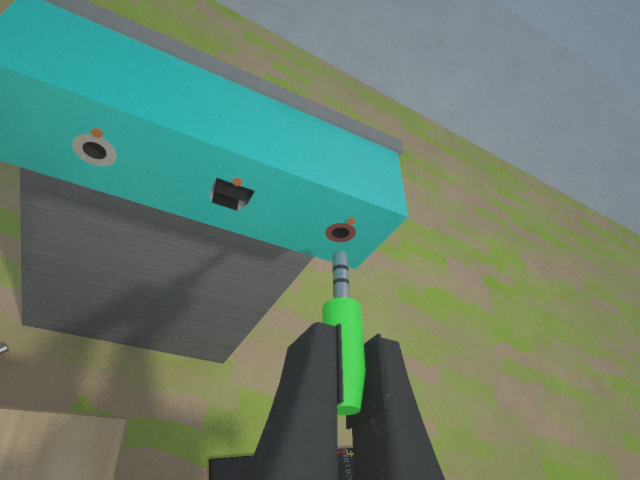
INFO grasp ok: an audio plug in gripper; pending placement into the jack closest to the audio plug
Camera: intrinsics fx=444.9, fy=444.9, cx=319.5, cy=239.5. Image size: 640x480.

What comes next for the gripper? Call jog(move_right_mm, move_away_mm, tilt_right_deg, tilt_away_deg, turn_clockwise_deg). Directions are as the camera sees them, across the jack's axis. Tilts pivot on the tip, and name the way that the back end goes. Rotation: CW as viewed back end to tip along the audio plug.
jog(0.3, 0.1, 0, 0, 0)

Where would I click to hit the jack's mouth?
[340, 232]

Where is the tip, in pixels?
[339, 253]

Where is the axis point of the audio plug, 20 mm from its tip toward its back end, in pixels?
[342, 334]

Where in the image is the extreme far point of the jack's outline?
[340, 238]

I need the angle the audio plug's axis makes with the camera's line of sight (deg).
53

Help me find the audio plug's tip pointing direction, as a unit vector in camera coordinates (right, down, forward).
[0.00, -0.78, 0.62]

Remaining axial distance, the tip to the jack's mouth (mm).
6 mm

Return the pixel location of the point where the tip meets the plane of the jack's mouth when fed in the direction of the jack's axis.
[339, 232]
